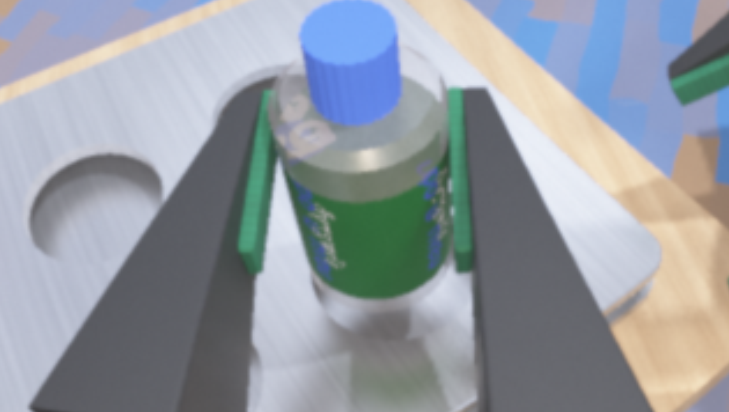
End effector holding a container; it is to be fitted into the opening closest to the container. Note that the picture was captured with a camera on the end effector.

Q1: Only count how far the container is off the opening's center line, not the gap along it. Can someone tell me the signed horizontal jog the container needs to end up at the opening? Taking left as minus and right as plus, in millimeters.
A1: +2 mm

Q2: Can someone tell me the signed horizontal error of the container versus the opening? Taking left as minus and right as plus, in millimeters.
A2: -2 mm

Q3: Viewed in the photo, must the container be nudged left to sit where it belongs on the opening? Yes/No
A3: No

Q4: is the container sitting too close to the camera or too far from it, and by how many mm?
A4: too close to the camera, 3 mm

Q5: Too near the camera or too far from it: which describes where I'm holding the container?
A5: Too near the camera.

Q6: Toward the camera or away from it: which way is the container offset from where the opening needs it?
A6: Toward
